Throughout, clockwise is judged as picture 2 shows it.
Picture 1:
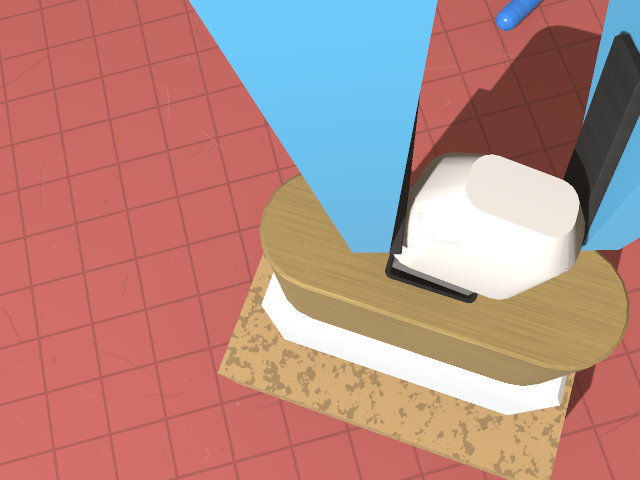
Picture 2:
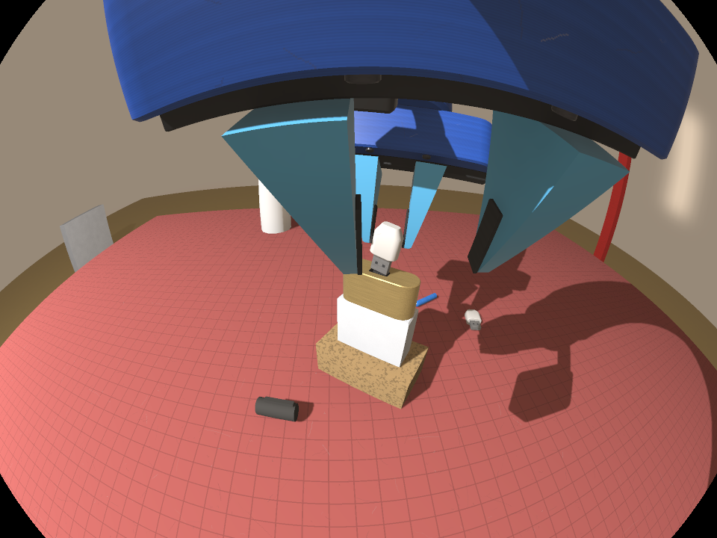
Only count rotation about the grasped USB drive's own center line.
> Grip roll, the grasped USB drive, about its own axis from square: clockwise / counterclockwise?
Clockwise
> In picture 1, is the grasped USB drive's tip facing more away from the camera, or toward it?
Away
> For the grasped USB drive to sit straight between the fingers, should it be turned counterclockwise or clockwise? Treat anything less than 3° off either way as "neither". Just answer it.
Counterclockwise
